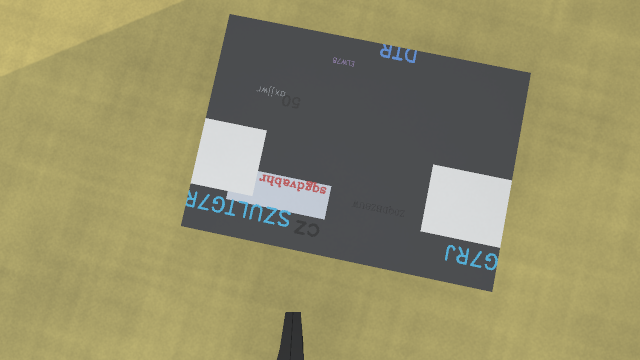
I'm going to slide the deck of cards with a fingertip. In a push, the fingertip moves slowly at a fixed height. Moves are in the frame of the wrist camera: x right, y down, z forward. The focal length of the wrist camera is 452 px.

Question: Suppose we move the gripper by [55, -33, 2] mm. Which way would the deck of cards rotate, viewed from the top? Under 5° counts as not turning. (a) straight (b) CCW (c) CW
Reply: b

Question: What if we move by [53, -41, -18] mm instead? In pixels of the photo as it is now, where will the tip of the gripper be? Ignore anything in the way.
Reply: [506, 182]
